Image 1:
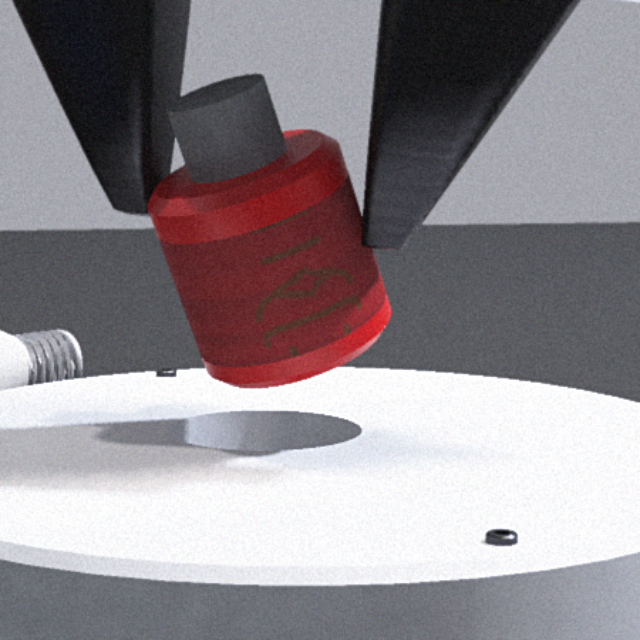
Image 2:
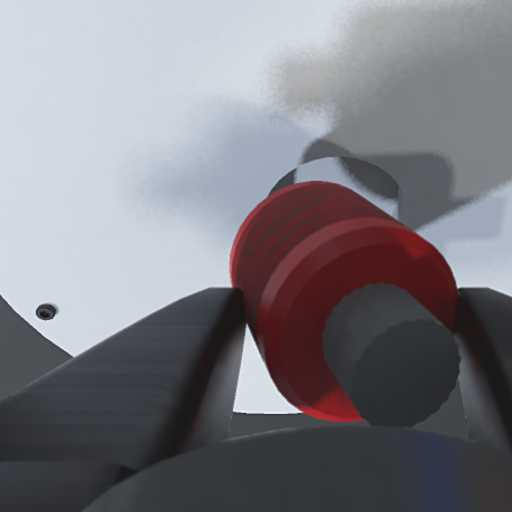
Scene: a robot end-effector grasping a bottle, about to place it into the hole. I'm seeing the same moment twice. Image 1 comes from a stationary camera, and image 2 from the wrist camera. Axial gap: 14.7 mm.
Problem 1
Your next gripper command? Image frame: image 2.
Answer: Swing the bottle's tail end 15.8 deg left and 14.6 deg away from the camera, pivoting on its leading end. Move the bottle 6.7 mm right and 2.7 mm away from the camera. Then guide it straight in.
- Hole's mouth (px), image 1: (264, 429)
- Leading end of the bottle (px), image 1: (301, 348)
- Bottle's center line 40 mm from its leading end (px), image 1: (226, 125)
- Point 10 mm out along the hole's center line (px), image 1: (264, 372)
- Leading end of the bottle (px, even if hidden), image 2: (307, 256)
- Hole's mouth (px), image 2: (335, 221)
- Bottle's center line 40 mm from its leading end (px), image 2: (390, 354)
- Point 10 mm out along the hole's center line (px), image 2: (339, 248)
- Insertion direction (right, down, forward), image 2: [-0.11, -0.50, 0.86]
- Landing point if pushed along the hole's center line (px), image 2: (304, 215)
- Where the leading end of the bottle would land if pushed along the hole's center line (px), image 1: (300, 433)
